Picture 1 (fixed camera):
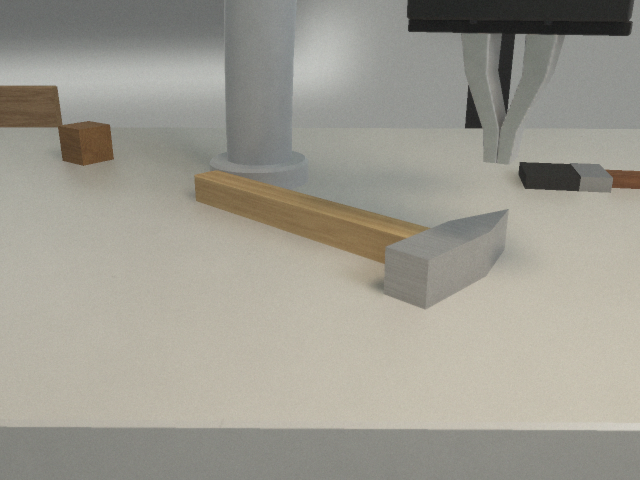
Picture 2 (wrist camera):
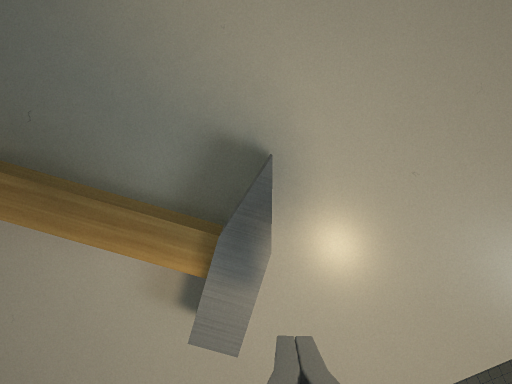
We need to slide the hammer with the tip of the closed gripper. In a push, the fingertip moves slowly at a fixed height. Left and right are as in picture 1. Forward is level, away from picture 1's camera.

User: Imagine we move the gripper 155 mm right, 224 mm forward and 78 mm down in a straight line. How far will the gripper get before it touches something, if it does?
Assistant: About 249 mm
